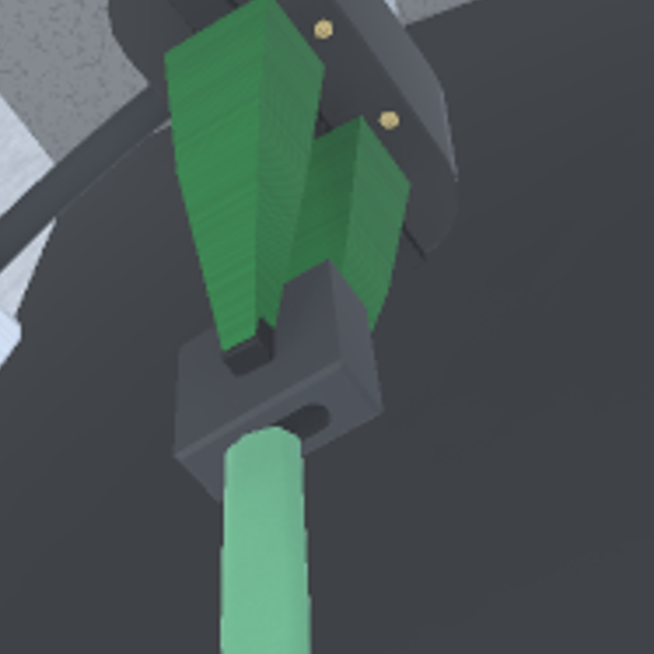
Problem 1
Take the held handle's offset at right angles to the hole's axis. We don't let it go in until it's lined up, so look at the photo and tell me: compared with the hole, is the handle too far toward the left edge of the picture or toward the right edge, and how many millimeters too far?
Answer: Toward the left edge, 6 mm
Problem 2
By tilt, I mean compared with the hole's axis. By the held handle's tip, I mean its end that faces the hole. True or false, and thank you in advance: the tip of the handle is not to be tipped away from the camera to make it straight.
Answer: True
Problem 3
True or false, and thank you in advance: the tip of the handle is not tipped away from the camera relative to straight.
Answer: False
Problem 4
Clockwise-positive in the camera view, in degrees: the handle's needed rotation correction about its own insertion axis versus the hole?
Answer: -17.0°
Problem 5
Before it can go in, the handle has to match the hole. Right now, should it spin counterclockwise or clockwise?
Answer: counterclockwise
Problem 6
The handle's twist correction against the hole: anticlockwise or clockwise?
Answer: The twist correction is anticlockwise.
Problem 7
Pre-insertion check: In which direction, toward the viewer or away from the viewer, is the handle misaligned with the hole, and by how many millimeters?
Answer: Toward the viewer, 11 mm
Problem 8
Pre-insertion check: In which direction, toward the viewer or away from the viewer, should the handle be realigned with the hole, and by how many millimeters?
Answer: Away from the viewer, 11 mm
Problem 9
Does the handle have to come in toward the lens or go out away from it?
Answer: out
